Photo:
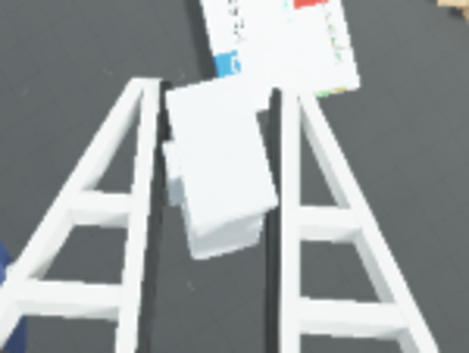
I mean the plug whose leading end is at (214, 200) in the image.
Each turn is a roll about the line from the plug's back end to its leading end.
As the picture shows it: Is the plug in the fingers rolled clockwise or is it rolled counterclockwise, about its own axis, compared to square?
counterclockwise
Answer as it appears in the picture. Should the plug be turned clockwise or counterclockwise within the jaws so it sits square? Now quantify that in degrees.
17 degrees clockwise
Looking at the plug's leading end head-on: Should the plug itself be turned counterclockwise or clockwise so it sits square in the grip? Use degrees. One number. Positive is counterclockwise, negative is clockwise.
17
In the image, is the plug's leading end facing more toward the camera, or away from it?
away
